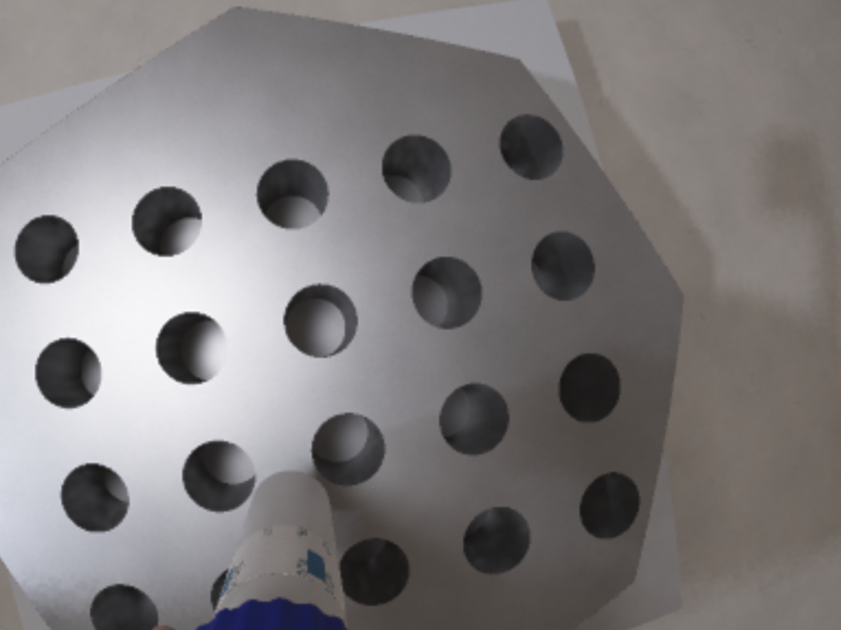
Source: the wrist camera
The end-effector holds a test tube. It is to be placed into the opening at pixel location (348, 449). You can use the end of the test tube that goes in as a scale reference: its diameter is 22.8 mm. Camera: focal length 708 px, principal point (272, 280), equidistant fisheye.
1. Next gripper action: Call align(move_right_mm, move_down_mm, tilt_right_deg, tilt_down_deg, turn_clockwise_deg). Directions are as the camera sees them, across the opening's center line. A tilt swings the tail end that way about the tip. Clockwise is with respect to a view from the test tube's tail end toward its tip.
align(18.4, -14.1, 1, -2, 0)
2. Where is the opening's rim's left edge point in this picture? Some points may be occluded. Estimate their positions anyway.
(311, 450)
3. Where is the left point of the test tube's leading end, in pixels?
(254, 507)
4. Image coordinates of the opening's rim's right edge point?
(385, 449)
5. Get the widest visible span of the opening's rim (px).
74
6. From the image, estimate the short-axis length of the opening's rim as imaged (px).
72
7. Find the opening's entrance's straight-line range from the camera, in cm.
22.8 cm
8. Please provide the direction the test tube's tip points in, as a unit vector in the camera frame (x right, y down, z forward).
[0.04, 0.07, 1.00]
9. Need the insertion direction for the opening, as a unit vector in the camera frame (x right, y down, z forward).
[0.03, 0.11, 0.99]
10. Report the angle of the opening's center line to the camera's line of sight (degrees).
9
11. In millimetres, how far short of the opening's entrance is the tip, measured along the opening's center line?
Hard to tell from nearly end-on: about 8 to 32 mm. A look from the side would help.
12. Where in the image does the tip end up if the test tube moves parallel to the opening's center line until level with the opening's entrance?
(290, 493)
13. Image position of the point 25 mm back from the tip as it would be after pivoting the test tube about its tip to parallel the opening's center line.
(290, 528)
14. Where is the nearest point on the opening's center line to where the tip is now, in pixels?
(354, 459)
